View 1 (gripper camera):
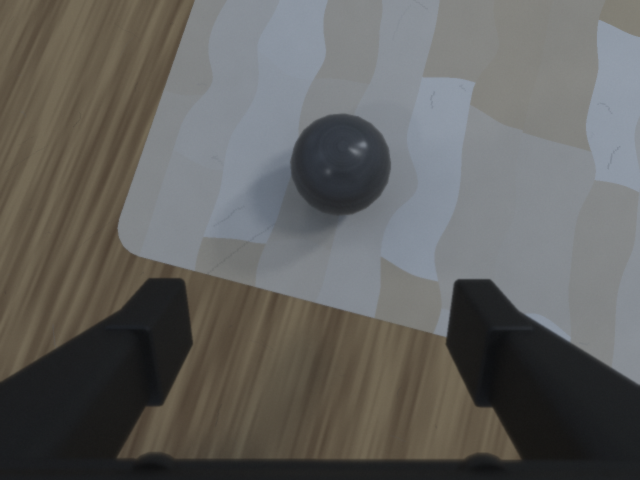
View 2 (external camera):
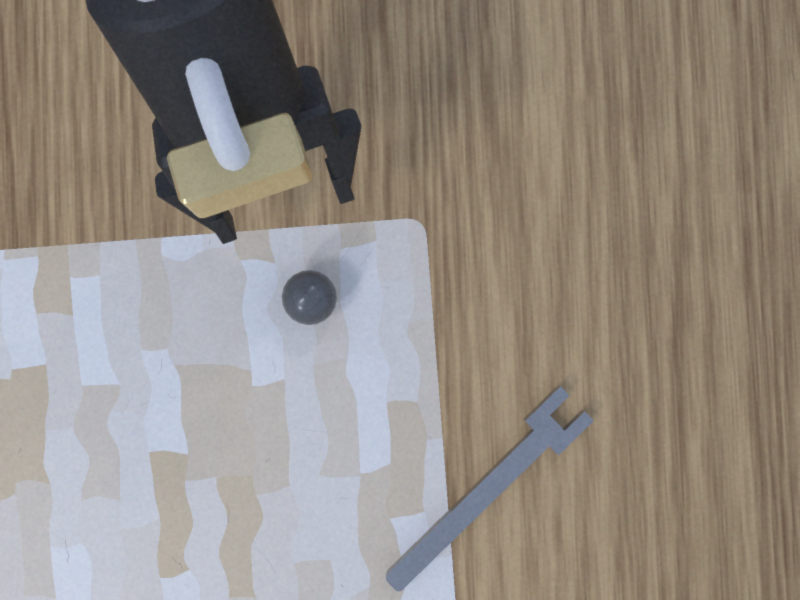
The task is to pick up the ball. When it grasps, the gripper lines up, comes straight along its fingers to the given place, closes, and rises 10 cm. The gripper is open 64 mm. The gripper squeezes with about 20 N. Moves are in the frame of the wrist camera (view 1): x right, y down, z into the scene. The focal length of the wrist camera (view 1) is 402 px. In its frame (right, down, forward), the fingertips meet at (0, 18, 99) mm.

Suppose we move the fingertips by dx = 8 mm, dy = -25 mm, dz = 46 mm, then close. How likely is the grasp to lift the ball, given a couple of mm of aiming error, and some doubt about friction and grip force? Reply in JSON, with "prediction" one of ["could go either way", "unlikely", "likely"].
{"prediction": "could go either way"}

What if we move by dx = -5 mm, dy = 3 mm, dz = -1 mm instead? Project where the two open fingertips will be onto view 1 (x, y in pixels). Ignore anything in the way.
(167, 324) and (428, 325)

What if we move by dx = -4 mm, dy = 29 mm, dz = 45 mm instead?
(220, 371) and (398, 371)

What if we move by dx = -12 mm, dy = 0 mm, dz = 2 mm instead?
(144, 311) and (398, 312)
